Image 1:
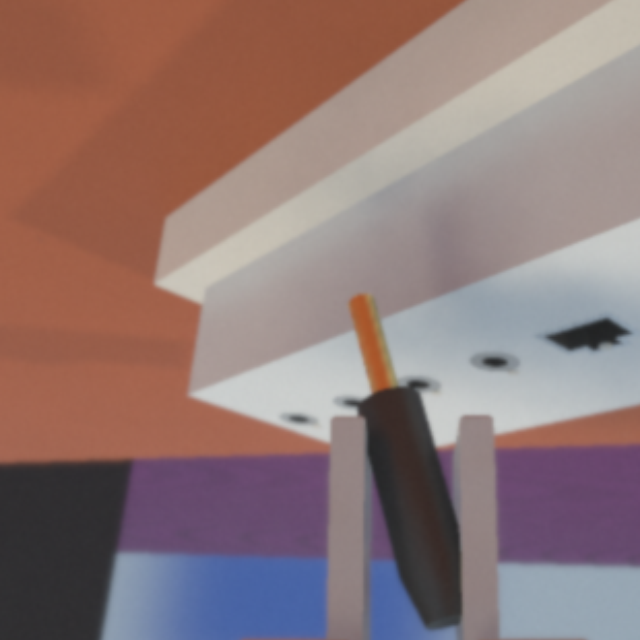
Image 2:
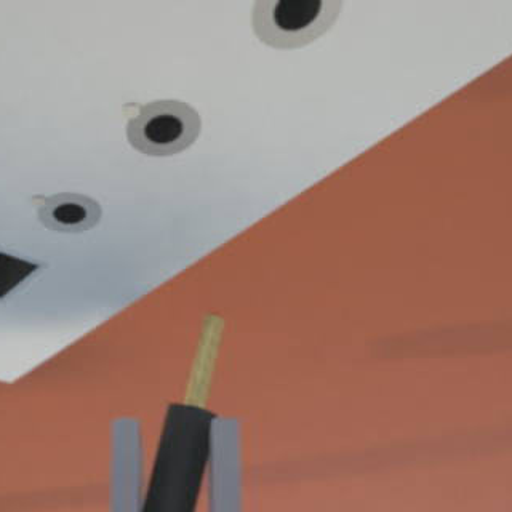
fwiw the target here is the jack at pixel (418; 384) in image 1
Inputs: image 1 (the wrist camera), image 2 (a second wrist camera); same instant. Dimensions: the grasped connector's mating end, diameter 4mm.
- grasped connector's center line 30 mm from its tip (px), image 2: (177, 475)
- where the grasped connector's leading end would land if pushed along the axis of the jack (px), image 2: (213, 297)
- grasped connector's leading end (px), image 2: (215, 315)
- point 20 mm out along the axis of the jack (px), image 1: (409, 483)
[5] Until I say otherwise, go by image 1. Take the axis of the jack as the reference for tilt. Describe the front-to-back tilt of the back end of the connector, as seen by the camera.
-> Leaning toward the camera
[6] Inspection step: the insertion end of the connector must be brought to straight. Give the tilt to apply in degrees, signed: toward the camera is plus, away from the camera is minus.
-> 10°
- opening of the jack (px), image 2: (163, 129)
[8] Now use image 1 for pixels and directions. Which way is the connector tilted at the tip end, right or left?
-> Left
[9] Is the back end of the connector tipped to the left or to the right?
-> right
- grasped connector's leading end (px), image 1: (360, 299)
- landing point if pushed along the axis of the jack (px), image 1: (363, 276)
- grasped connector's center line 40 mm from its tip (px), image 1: (428, 550)
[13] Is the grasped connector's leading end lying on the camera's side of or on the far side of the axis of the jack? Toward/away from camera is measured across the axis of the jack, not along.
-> camera's side
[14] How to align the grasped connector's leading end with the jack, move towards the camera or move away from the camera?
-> away
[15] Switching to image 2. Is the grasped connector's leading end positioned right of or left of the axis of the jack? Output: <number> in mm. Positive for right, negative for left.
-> 4.3
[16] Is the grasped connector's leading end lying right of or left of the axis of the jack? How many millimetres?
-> right, 4.3 mm
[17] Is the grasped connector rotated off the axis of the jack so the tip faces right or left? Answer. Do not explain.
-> right
